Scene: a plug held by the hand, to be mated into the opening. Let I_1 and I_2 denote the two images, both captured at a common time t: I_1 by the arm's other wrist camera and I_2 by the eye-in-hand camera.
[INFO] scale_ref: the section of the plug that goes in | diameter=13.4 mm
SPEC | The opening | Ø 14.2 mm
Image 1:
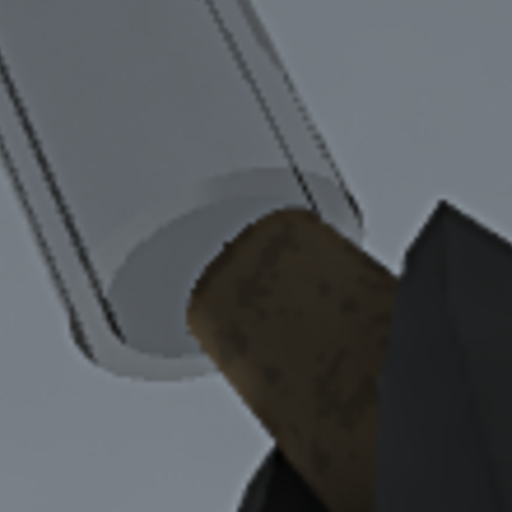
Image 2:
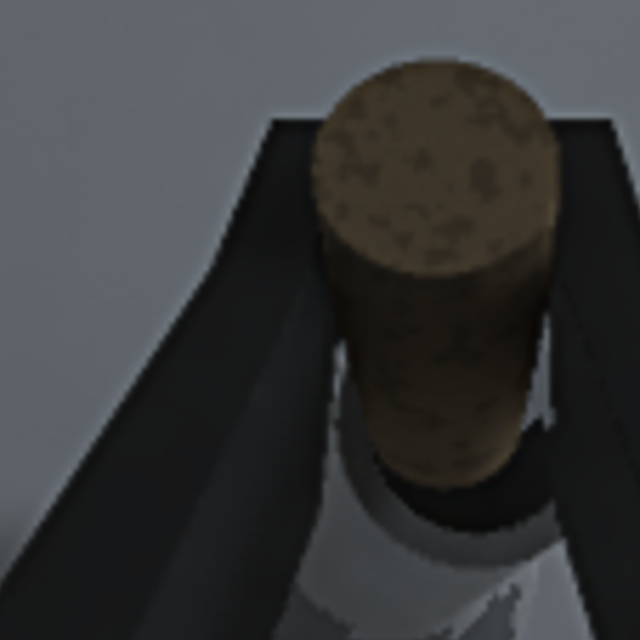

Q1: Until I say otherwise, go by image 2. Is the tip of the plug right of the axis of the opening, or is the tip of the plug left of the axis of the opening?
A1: Left

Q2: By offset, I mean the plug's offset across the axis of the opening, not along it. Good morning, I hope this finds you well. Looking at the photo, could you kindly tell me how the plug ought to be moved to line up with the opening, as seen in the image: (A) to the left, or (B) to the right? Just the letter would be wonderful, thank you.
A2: B

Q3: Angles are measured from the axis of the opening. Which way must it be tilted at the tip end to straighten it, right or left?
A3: left

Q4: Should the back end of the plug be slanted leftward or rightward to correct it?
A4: It should be slanted rightward.

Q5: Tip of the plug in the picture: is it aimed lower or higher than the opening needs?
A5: lower

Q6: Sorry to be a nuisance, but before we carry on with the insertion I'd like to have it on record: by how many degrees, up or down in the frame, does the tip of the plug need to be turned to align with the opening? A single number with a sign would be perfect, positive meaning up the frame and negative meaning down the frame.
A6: +15°
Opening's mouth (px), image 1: [219, 278]
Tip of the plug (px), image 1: [254, 275]
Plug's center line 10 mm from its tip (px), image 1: [364, 384]
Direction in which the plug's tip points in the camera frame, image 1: [-0.66, -0.63, 0.39]
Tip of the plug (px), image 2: [445, 415]
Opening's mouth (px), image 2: [474, 424]
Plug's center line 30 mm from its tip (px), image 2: [436, 184]
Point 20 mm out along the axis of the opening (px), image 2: [535, 362]
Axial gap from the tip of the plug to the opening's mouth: 1.8 mm
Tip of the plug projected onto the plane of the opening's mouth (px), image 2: [440, 420]
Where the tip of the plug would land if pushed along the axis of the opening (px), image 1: [243, 253]
